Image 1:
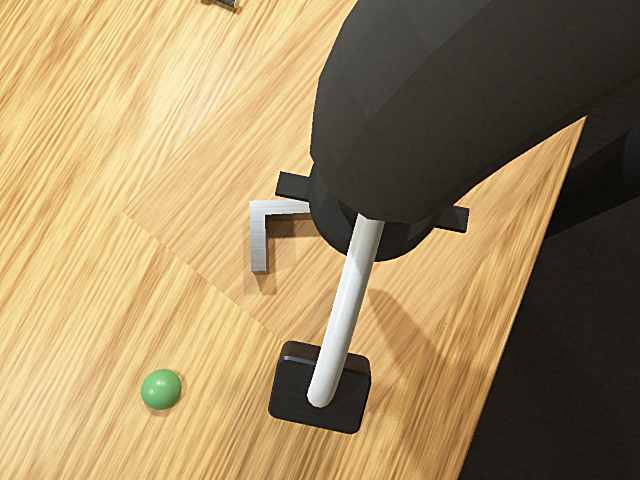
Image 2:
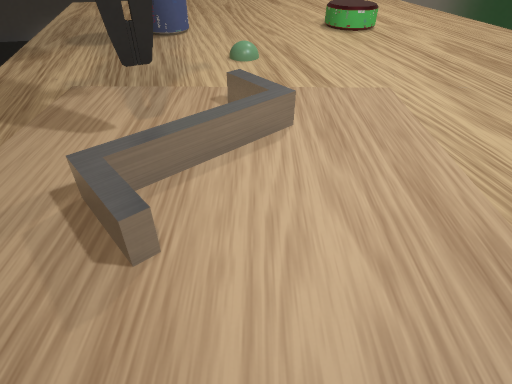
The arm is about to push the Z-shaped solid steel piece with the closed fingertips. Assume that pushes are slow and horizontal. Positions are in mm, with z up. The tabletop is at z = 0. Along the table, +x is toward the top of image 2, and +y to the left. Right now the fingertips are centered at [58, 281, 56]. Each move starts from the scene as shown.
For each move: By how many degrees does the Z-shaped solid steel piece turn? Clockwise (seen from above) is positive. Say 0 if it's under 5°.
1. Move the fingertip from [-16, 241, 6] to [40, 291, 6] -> 24
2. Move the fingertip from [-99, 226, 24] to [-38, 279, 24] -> 12
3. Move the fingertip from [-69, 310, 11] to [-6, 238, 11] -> -13
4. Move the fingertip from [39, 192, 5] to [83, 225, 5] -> -18
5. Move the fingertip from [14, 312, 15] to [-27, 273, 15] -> -17
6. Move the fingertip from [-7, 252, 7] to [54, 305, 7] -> 33
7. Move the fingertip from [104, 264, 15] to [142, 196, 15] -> 14
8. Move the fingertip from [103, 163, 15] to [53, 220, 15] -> 0
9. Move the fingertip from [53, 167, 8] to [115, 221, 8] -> -27
